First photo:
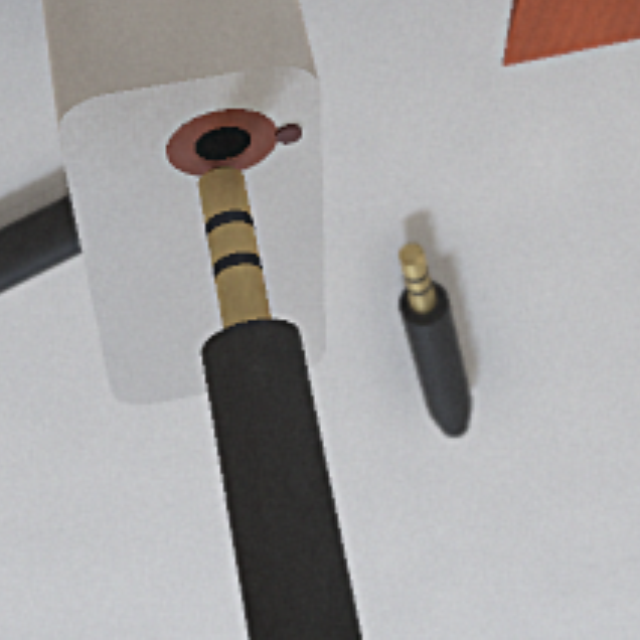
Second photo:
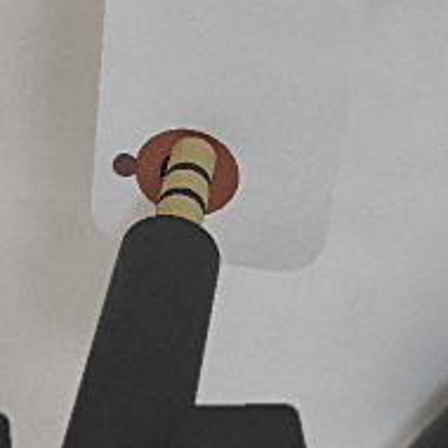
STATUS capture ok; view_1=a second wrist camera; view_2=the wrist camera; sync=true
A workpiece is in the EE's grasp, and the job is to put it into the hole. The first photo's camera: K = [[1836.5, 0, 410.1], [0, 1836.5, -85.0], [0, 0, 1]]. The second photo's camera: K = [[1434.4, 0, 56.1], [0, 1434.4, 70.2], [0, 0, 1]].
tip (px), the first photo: (219, 174)
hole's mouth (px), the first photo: (222, 143)
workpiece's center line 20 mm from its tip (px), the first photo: (265, 423)
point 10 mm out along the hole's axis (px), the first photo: (245, 258)
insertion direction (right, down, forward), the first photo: [-0.22, -0.73, 0.64]
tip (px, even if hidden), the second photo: (194, 153)
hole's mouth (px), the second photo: (186, 173)
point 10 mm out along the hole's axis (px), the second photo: (168, 249)
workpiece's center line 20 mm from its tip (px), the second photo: (157, 309)
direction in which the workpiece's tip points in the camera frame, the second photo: [0.20, -0.46, 0.86]
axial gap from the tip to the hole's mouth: 1 mm
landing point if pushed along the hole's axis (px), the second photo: (195, 146)
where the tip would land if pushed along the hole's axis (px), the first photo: (218, 164)

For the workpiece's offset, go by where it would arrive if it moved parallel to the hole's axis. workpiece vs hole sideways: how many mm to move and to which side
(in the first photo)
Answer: 1 mm, right

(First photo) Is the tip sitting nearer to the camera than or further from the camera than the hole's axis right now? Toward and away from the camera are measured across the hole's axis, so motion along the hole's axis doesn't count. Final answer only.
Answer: further

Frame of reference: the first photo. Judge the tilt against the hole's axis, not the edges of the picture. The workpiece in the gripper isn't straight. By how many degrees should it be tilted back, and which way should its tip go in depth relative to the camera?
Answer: 2.5°, tip away from the camera

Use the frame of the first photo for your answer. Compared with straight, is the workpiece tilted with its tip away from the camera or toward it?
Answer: It's tilted with its tip toward the camera.

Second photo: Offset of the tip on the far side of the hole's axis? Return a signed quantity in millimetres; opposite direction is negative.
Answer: -3

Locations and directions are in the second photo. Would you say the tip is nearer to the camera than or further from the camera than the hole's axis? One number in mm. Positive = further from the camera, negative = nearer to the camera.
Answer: -3

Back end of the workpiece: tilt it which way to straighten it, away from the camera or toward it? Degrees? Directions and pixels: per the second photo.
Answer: Away from the camera, 2.5°
